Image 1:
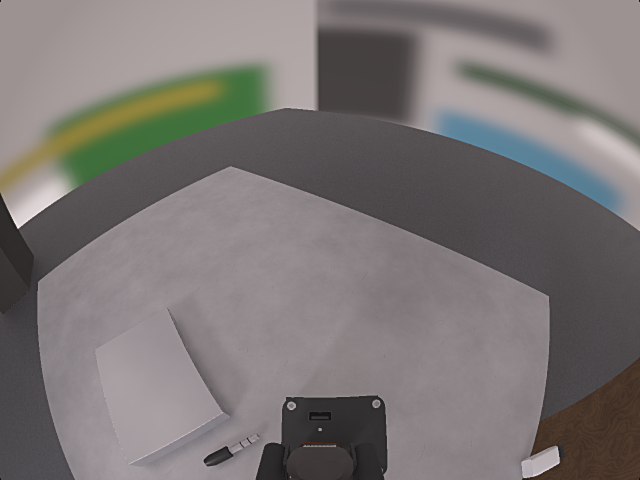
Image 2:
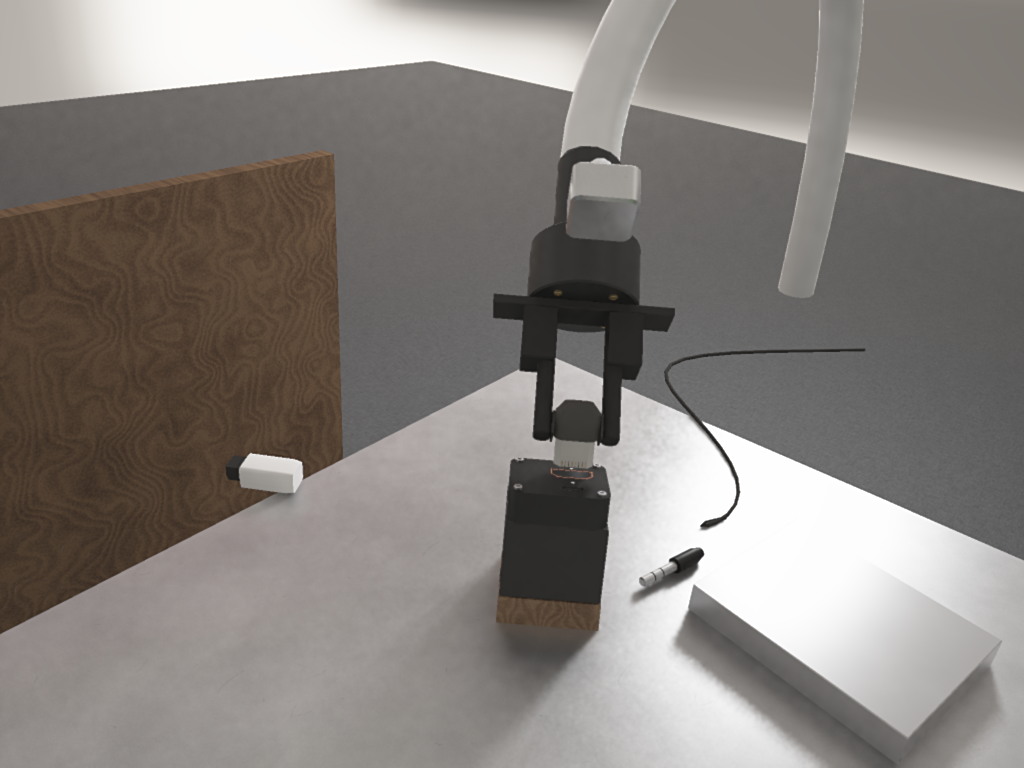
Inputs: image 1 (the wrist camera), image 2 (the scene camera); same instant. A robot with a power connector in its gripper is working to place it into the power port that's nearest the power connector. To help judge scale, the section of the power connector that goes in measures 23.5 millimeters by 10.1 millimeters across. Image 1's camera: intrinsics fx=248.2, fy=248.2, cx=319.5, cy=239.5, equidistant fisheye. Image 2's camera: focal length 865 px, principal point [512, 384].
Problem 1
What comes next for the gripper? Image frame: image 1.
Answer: It's lined up and straight, so slide it straight in.
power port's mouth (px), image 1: [320, 451]
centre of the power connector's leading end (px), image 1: [319, 453]
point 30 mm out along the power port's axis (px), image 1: [319, 461]
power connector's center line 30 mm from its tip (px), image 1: [319, 465]
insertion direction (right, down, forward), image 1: [0.00, 0.62, 0.78]
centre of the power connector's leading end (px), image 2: [572, 464]
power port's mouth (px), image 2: [571, 474]
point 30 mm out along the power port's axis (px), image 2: [576, 427]
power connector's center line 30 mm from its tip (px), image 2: [577, 417]
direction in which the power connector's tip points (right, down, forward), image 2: [-0.08, 0.96, 0.29]
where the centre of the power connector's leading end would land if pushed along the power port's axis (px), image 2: [571, 474]
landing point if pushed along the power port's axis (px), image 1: [320, 451]
